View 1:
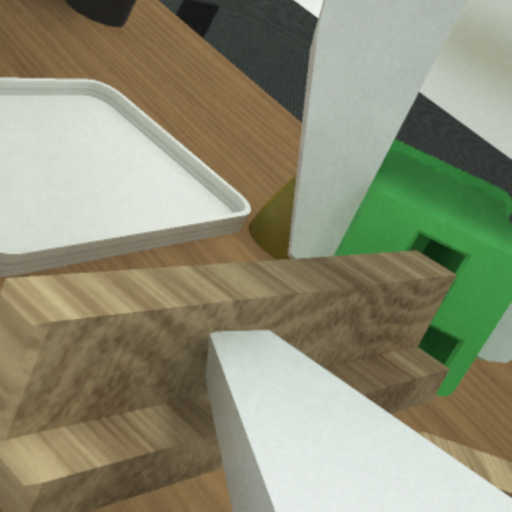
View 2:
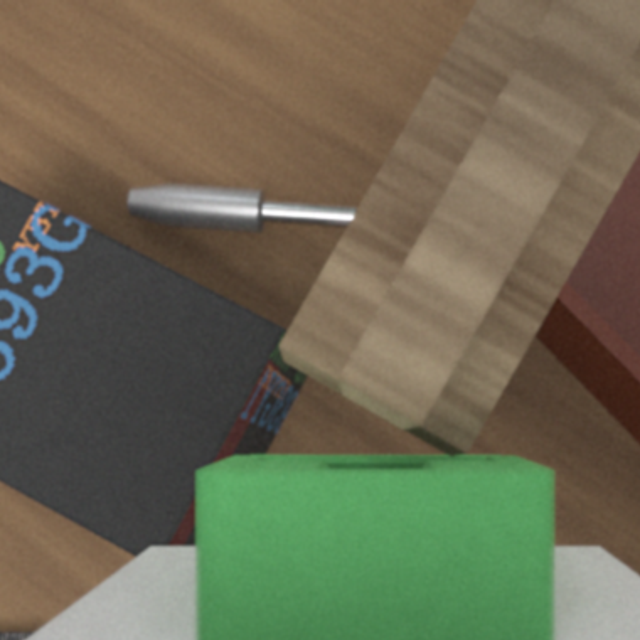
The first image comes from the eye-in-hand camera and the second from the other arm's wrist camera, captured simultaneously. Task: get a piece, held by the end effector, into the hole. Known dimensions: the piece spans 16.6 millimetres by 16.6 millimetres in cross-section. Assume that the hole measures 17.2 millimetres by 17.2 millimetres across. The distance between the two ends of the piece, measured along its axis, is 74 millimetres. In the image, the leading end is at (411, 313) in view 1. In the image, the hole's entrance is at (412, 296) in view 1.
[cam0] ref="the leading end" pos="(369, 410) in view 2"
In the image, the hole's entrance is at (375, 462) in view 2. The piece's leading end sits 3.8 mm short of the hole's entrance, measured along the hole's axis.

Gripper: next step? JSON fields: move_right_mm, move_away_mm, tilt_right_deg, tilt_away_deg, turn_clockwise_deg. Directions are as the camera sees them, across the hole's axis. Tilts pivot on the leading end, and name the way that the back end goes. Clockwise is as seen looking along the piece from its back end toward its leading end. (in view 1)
{"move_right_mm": 0.1, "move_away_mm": -1.2, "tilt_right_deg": 26, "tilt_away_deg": 15, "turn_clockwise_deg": 2}
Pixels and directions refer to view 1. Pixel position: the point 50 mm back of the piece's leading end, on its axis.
(178, 353)
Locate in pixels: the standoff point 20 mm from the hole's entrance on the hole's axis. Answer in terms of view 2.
(375, 188)
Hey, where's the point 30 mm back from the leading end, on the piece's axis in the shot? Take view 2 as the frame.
(570, 58)
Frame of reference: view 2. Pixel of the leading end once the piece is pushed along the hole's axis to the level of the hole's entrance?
(369, 461)
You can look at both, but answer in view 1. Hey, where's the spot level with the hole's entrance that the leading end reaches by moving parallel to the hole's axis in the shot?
(411, 304)
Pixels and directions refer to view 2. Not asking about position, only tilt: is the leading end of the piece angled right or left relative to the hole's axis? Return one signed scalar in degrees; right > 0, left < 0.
-29.8
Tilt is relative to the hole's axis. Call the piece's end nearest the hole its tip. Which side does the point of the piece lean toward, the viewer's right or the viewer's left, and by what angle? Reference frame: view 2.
The viewer's left, 29.8°
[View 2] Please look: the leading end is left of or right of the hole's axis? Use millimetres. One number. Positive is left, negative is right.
0
